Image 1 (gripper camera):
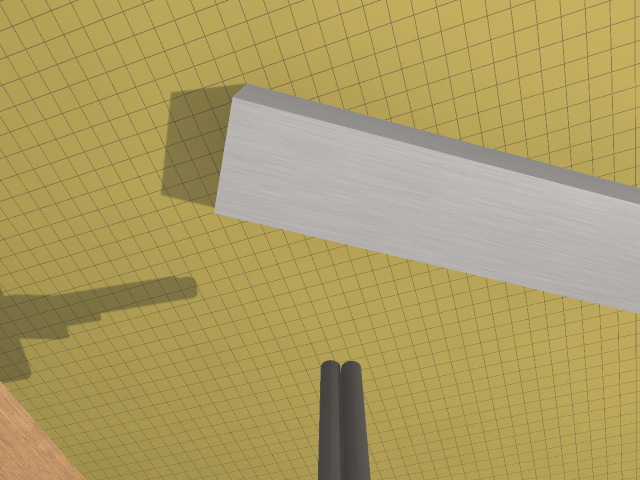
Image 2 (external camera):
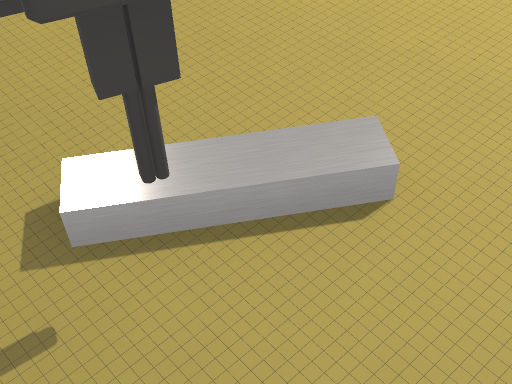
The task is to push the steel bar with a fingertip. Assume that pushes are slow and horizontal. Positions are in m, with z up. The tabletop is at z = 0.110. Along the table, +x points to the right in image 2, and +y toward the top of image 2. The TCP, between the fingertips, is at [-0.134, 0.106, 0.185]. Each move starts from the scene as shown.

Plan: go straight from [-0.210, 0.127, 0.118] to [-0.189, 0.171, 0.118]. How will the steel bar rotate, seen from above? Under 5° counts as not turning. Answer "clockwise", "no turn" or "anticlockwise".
clockwise

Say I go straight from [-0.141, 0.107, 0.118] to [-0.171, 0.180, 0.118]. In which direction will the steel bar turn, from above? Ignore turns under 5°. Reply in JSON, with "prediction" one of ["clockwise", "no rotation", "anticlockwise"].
{"prediction": "clockwise"}

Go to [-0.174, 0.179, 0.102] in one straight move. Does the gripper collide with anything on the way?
Yes
